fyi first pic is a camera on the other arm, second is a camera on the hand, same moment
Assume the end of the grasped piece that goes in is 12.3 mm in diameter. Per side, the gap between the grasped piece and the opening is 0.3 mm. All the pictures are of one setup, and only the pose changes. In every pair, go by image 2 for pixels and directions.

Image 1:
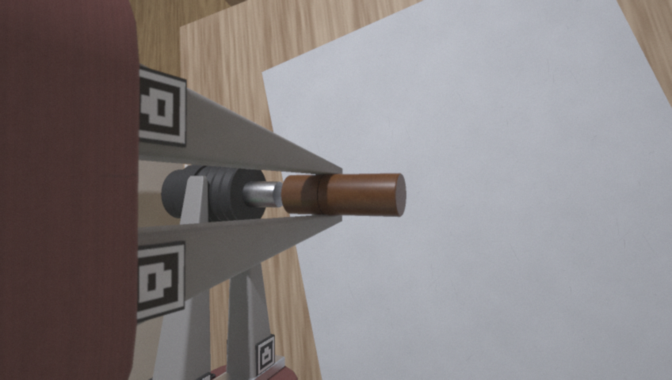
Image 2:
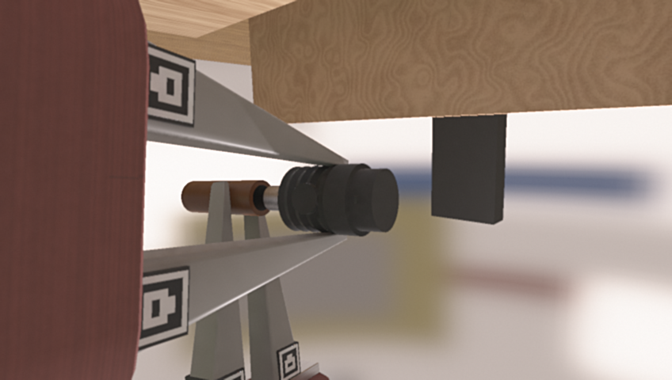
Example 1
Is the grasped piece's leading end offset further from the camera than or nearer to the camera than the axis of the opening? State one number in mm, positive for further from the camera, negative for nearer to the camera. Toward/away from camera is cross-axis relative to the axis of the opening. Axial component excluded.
0

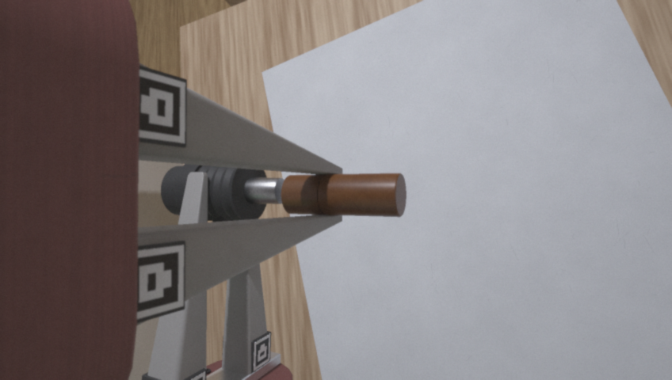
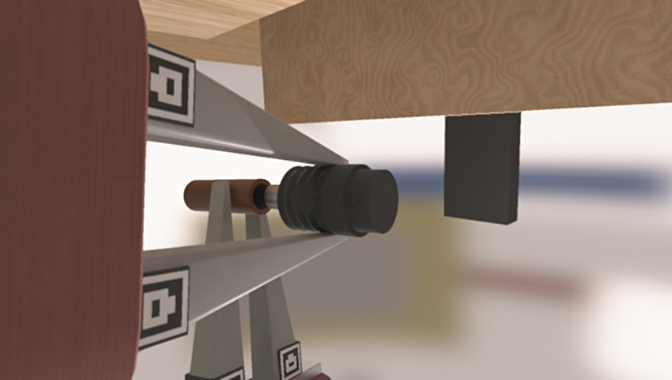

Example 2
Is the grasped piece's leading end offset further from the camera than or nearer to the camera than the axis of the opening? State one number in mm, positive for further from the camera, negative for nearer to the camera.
+2

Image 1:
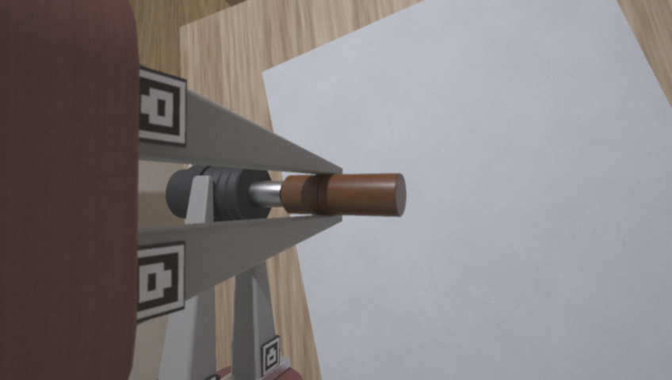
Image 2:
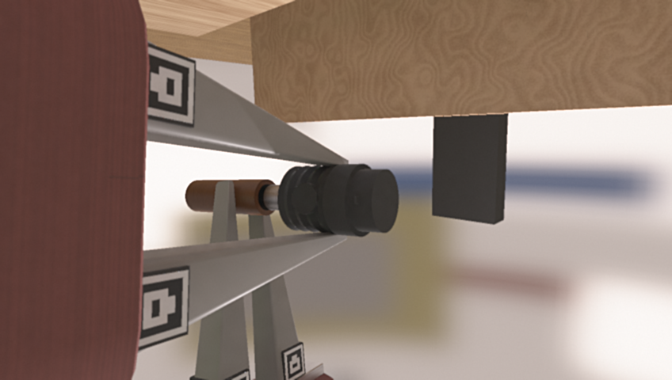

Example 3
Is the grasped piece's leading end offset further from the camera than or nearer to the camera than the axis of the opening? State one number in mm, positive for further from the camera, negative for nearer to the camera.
0
